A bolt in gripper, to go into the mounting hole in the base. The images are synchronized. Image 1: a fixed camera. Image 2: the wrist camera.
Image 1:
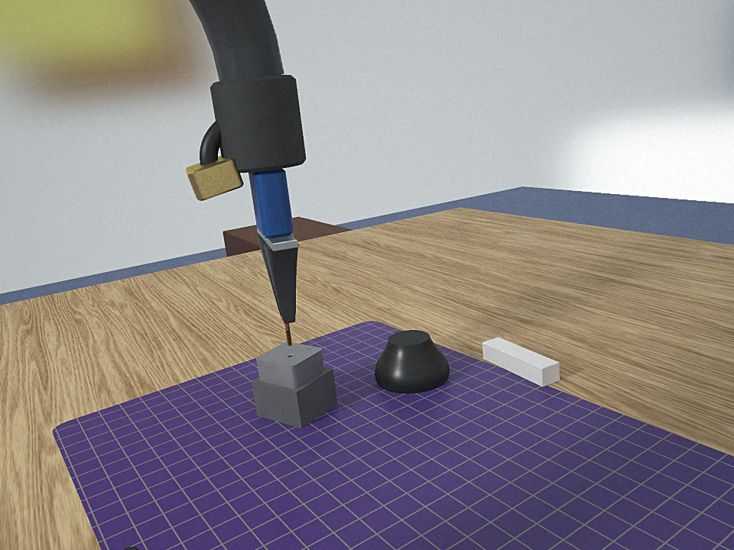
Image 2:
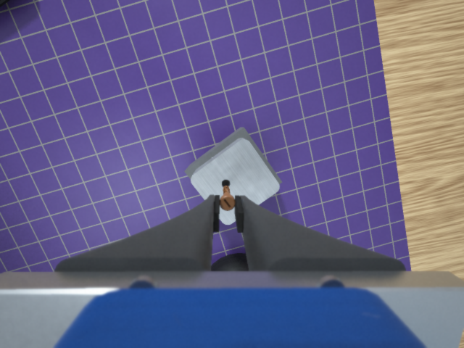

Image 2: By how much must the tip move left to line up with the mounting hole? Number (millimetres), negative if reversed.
0.0
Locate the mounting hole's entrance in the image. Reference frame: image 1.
[290, 355]
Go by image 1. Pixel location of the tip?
[289, 345]
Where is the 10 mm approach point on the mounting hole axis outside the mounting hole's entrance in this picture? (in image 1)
[289, 345]
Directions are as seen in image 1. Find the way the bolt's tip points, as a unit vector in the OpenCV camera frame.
[0.10, 0.96, 0.26]
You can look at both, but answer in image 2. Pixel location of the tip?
[226, 188]
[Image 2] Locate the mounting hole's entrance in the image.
[225, 183]
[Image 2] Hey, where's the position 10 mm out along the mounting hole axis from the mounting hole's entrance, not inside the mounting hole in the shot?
[226, 188]
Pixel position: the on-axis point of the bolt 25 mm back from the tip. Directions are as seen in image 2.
[227, 201]
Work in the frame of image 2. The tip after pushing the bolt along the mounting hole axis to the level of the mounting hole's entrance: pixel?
[225, 184]
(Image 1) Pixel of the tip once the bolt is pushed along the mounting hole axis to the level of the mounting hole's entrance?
[291, 355]
